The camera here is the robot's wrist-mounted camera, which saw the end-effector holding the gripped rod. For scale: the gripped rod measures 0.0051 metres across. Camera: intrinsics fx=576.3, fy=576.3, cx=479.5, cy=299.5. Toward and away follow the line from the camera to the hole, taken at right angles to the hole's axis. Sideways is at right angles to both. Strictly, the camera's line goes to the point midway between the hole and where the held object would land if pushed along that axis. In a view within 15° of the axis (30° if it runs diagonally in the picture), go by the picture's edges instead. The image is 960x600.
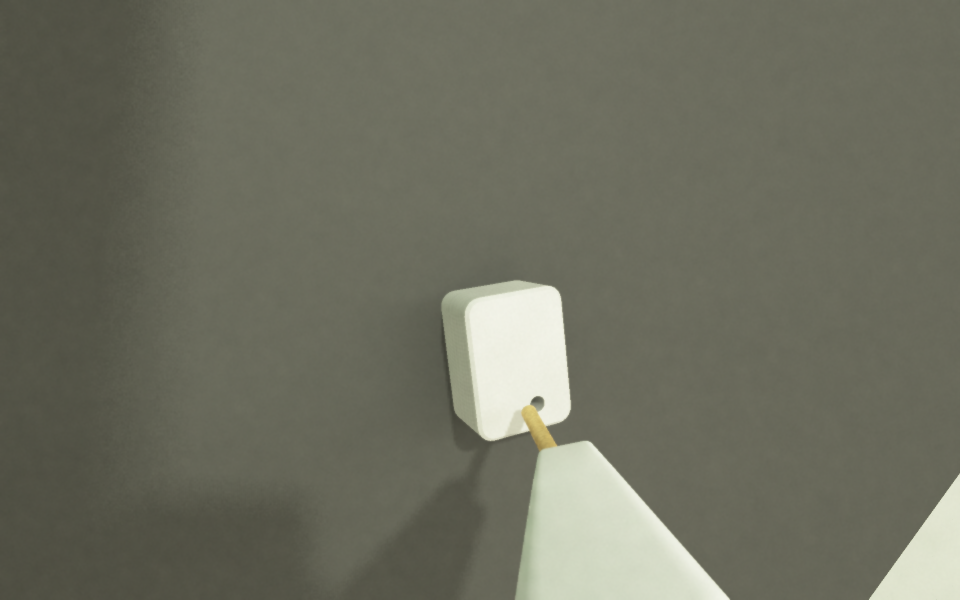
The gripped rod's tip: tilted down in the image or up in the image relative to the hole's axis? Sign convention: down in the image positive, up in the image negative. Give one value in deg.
-12

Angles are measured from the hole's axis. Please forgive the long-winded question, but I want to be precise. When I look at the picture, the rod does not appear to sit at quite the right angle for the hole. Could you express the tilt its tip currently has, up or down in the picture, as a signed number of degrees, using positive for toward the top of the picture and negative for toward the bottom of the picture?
+12°

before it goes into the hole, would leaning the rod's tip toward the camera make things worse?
no

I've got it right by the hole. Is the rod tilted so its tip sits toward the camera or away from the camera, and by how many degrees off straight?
Tip away from the camera, 11°
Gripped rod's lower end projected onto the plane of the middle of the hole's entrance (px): (520, 406)
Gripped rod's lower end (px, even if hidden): (528, 411)
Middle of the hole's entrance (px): (537, 403)
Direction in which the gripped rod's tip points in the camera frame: [-0.12, -0.18, 0.98]
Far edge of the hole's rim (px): (543, 407)
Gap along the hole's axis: 6 mm

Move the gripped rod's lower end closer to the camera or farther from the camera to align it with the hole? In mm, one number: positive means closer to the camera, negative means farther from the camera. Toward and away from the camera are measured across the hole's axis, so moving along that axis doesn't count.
-5

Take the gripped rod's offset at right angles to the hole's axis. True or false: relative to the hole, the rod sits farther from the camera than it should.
False
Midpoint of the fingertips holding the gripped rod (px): (569, 473)
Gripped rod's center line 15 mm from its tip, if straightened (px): (550, 425)
